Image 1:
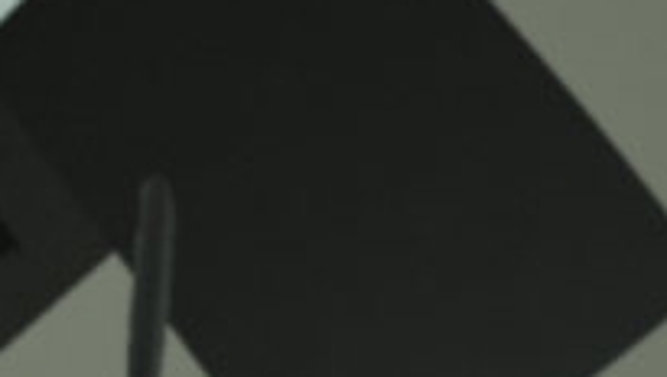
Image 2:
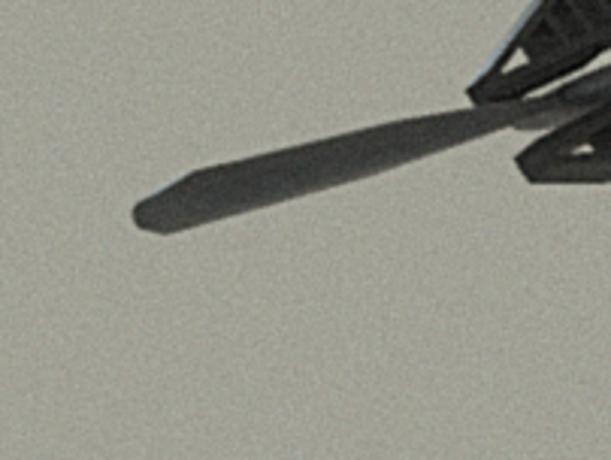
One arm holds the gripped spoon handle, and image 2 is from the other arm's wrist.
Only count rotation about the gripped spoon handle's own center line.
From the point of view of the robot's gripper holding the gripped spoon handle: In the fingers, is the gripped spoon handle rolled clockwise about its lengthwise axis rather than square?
no
